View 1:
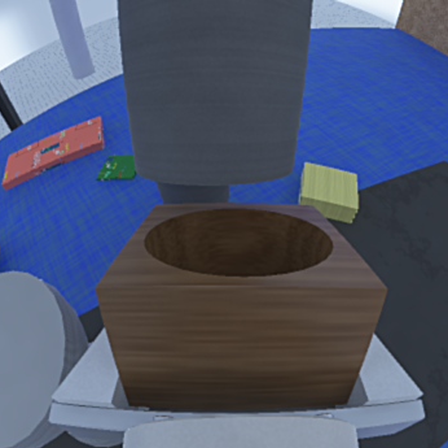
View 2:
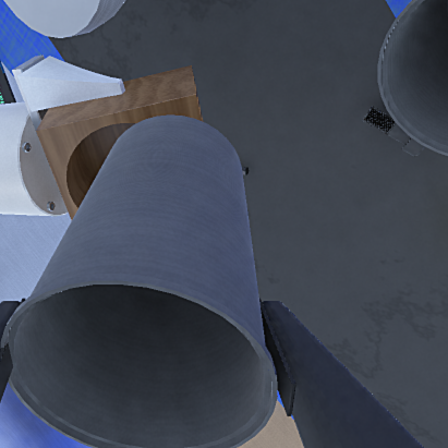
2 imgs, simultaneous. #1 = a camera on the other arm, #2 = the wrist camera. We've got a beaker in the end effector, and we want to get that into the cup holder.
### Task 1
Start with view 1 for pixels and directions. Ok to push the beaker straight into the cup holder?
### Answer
No. Tilt the beaker's tail end 6.9° further from the camera, pivoting on its tip. Shift the beaker 7.6 mm to the right and 21.0 mm nearer to the camera. Then push it straight in.
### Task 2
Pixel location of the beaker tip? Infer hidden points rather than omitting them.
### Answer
(214, 162)
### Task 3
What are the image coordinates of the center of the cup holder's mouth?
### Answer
(238, 233)
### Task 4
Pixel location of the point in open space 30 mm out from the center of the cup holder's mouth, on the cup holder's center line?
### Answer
(240, 128)
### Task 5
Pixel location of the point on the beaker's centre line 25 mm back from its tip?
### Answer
(214, 89)
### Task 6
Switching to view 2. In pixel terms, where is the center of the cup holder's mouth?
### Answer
(129, 181)
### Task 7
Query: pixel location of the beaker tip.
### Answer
(173, 177)
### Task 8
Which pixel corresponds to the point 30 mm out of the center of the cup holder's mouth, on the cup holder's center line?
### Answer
(124, 220)
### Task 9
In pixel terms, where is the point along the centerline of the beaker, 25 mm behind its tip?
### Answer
(166, 215)
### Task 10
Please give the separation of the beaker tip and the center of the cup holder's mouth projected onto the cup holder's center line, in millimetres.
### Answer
18.3
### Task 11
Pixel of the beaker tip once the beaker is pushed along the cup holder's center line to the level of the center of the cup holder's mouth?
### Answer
(172, 156)
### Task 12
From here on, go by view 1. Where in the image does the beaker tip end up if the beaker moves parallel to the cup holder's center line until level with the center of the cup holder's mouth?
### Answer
(215, 213)
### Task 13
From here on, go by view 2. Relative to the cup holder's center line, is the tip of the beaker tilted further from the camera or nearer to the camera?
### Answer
Nearer
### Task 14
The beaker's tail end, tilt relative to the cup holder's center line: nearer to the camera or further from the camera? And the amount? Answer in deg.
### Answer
2.6° further
